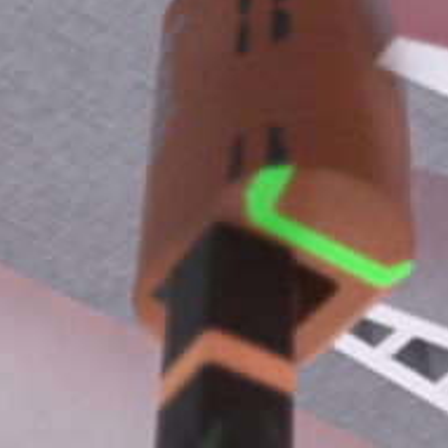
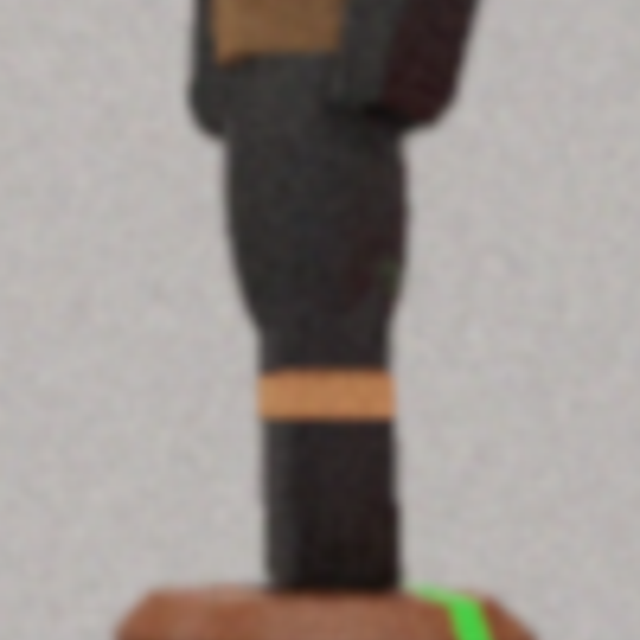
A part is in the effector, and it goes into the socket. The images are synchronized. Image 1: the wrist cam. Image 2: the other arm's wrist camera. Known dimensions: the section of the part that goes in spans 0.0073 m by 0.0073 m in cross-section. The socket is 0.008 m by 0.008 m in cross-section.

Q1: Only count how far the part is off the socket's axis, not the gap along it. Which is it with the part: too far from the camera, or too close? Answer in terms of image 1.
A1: Too close to the camera, 3.3 mm.
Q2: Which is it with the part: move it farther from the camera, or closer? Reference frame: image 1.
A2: Move it farther from the camera, 3.3 mm.
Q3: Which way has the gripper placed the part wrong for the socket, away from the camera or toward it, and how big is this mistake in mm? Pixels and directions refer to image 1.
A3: Toward the camera, 3.3 mm.
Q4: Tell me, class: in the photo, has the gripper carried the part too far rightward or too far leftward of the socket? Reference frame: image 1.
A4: It has carried it too far leftward.
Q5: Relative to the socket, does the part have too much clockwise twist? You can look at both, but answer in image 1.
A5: No.
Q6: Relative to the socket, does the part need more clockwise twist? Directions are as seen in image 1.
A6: Yes.
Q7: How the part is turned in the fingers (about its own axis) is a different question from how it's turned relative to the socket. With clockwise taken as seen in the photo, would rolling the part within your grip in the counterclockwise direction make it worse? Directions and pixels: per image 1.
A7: No
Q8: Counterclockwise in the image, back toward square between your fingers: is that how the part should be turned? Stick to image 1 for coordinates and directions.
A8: Yes
